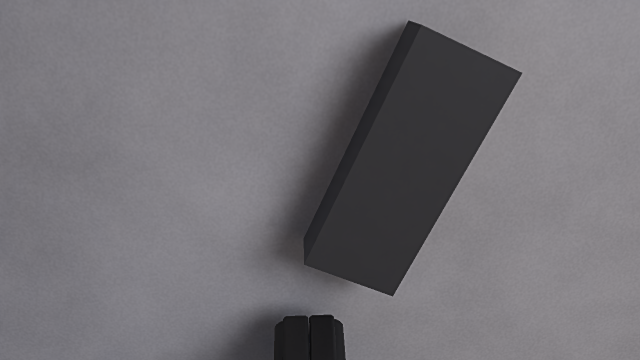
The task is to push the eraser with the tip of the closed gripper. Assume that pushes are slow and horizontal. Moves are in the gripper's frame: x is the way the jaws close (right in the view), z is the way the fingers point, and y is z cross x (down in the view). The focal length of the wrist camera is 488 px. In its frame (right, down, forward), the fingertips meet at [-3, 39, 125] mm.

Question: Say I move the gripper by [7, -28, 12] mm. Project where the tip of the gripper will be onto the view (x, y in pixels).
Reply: [338, 226]

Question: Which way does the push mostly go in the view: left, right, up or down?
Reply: up

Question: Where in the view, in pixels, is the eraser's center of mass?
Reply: [400, 165]

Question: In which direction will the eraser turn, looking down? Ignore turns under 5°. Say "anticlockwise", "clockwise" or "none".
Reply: clockwise
